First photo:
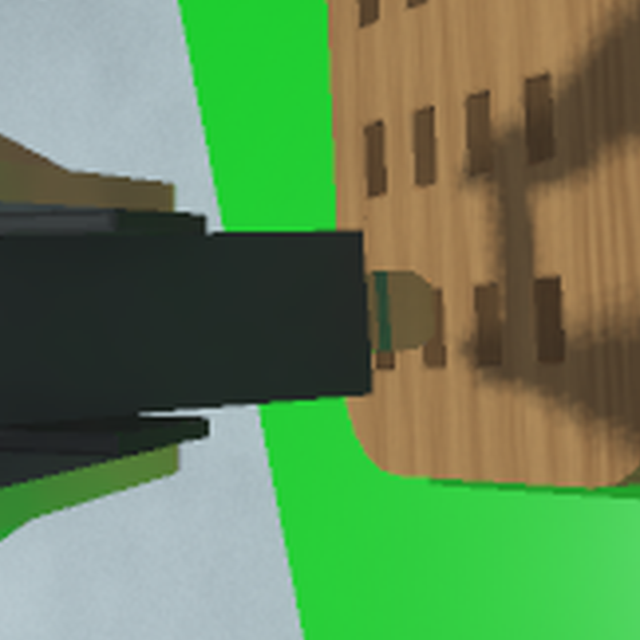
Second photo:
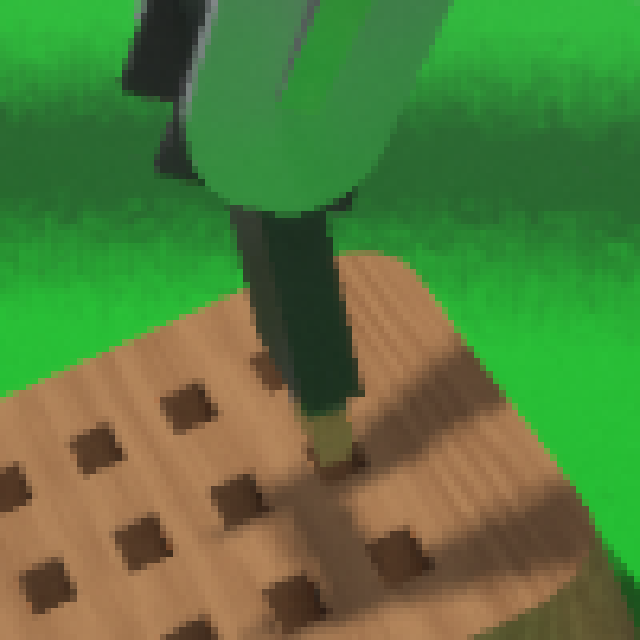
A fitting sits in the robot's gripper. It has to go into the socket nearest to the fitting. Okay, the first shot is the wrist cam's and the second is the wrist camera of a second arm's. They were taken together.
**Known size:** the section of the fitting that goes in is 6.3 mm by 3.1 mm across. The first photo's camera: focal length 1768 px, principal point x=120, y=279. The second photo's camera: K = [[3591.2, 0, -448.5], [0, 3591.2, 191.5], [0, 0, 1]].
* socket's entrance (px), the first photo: x=546, y=319
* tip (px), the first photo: x=425, y=309
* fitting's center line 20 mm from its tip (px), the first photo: x=219, y=320
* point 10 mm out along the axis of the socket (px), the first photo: x=441, y=322
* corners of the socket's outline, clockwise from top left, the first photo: x=529, y=278, x=558, y=275, x=563, y=362, x=534, y=363
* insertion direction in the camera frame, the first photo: [0.92, -0.01, 0.39]
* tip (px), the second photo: x=328, y=449
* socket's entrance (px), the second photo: x=396, y=554
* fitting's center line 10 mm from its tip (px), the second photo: x=303, y=339
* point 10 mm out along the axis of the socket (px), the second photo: x=353, y=452
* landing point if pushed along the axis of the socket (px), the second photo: x=373, y=556
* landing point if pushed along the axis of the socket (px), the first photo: x=533, y=307

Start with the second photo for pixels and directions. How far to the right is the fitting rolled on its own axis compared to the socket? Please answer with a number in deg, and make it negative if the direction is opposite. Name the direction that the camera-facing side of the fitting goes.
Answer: 0

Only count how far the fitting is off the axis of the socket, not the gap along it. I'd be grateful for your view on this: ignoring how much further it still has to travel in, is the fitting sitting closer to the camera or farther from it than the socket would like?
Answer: farther

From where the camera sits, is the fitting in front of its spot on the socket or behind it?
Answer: behind

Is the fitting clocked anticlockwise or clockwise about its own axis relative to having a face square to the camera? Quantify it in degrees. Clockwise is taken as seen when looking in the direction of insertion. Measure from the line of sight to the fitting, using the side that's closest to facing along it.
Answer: Unclear from this view: probably between 10° clockwise and 22° anticlockwise. A closer look or another angle would help.

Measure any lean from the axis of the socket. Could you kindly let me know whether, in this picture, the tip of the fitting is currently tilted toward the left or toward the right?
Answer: The tip is tilted toward the left.

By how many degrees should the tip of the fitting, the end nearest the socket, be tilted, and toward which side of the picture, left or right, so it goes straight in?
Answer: 9° to the right

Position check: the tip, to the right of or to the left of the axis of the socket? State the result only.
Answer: left

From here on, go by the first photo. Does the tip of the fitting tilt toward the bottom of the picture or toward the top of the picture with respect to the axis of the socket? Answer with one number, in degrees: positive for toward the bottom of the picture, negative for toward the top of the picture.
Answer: -1

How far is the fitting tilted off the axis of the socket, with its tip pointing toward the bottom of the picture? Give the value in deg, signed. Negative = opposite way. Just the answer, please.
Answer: -1

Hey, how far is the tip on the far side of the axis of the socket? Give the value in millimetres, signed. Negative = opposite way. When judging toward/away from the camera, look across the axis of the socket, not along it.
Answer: 2

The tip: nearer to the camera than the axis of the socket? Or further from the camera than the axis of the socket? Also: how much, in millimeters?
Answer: 2 mm further
